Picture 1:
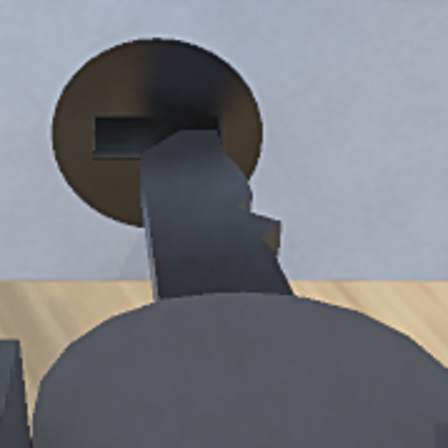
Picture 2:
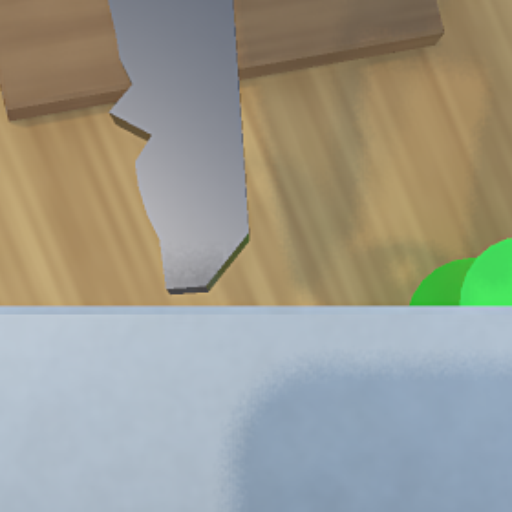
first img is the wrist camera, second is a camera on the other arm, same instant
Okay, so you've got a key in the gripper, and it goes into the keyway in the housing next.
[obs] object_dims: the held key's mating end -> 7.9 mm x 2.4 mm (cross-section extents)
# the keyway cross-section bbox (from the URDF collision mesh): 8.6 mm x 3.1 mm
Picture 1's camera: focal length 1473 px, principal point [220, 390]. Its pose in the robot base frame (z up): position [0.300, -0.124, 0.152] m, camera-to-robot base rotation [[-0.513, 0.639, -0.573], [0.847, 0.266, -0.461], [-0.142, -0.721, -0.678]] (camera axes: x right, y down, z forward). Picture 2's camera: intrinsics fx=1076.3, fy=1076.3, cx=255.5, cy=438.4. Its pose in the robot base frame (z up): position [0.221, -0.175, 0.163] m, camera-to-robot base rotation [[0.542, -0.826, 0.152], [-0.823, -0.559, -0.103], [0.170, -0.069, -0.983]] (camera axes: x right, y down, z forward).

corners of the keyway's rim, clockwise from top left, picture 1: [91, 115], [223, 116], [222, 158], [92, 158]
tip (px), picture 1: [197, 146]
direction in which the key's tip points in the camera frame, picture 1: [-0.11, -0.64, 0.76]
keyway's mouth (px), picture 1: [157, 137]
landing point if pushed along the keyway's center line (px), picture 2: [187, 320]
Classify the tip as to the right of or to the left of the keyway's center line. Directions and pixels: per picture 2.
left
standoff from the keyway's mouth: 1.8 mm
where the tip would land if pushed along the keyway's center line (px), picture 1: [197, 133]
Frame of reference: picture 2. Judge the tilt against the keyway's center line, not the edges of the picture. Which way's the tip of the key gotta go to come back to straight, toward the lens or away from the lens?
Away
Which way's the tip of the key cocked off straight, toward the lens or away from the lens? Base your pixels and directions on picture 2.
Toward
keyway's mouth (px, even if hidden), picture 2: [230, 321]
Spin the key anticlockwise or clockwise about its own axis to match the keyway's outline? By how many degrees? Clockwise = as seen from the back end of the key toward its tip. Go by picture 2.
anticlockwise, 1 degree
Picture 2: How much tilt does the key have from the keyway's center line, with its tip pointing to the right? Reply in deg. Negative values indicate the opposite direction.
4
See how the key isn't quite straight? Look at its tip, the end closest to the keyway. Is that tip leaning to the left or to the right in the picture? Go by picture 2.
Right
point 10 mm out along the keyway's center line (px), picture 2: [230, 156]
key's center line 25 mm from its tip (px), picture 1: [244, 392]
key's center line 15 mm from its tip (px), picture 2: [171, 45]
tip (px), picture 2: [187, 290]
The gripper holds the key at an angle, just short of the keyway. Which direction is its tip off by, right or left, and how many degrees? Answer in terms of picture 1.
Left, 4 degrees
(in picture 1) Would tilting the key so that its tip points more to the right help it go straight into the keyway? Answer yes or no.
yes
